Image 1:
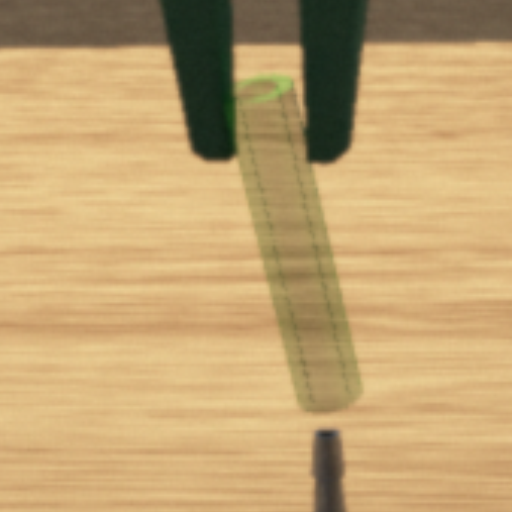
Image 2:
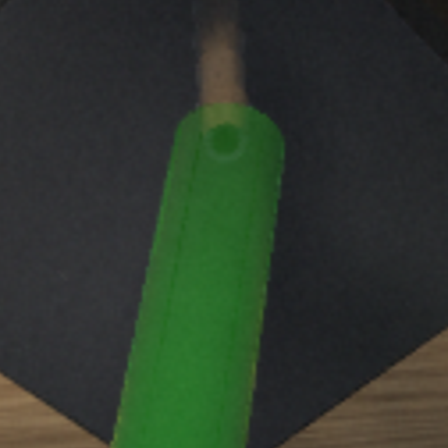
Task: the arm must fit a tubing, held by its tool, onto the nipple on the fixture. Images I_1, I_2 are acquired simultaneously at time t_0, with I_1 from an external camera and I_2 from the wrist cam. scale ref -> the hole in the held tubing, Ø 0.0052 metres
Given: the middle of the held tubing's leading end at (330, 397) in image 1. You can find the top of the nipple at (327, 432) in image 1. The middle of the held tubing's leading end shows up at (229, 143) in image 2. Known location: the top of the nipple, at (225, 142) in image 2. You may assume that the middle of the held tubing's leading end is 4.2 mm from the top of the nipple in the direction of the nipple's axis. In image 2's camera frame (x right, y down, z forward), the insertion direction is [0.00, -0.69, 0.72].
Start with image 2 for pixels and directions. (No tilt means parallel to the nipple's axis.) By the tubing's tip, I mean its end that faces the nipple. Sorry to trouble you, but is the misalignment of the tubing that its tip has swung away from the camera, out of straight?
No

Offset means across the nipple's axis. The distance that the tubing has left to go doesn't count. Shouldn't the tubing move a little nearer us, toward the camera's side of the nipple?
No

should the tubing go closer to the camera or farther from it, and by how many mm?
farther from the camera, 2.4 mm

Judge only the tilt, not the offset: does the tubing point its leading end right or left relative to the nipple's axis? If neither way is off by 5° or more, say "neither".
Right

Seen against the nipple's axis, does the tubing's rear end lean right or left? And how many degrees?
Left, 9°
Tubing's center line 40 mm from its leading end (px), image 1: (264, 119)
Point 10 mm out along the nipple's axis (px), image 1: (324, 361)
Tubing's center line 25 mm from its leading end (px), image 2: (189, 382)
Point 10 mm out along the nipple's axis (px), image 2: (229, 208)
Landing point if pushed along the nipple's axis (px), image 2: (227, 117)
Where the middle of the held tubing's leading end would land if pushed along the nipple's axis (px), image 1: (331, 426)
